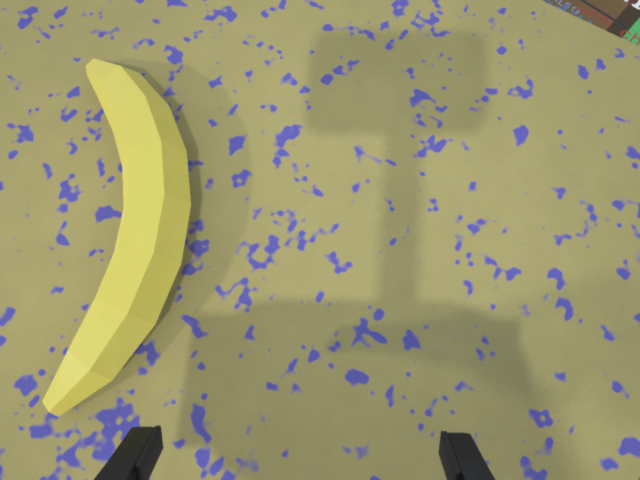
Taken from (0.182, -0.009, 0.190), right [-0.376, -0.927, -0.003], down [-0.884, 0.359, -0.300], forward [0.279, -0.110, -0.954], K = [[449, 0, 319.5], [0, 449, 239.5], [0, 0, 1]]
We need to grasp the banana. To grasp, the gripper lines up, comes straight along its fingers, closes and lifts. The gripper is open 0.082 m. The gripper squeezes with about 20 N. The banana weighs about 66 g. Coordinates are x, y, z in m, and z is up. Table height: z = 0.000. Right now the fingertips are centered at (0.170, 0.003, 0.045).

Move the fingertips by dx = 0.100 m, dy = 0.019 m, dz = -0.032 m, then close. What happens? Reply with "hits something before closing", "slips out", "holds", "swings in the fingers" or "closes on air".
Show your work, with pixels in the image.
Open fingertips: (77, 208) and (271, 210)
Their height above the table: 0.013 m
Way in: clear.
The fingers overlap it by 0.017 m from their tips.
Width at the pads: 0.028 m
Once gripped, the pads press on it head-on.
Weight: about 66 g
Center of mass: (136, 208)
The pads can hold that.
Answer: holds

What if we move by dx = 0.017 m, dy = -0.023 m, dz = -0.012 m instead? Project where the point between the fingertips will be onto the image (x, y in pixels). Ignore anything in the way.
(345, 355)
